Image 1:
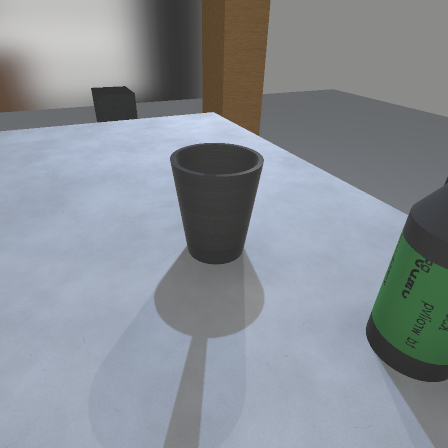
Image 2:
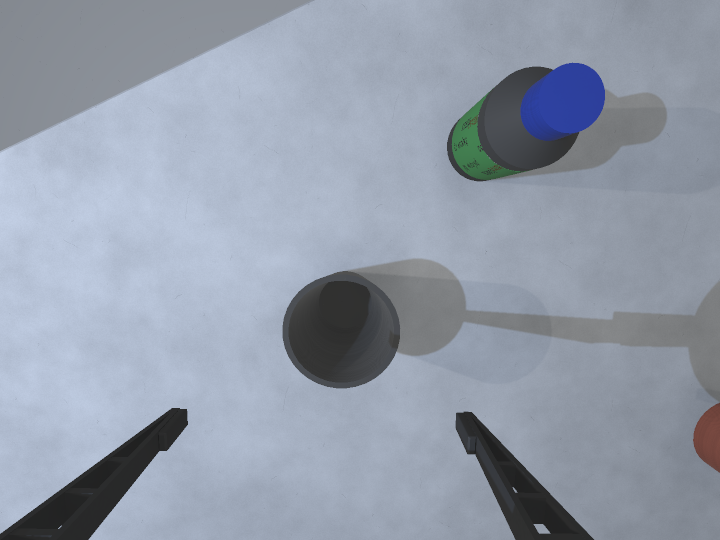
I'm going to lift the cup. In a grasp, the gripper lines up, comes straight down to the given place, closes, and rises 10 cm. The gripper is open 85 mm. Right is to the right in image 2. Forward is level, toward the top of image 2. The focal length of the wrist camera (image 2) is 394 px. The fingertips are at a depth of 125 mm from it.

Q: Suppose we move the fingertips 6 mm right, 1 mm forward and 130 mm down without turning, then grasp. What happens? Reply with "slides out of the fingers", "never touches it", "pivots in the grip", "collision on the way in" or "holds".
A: holds

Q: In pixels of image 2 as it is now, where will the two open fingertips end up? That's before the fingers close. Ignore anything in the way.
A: (282, 311) and (414, 313)
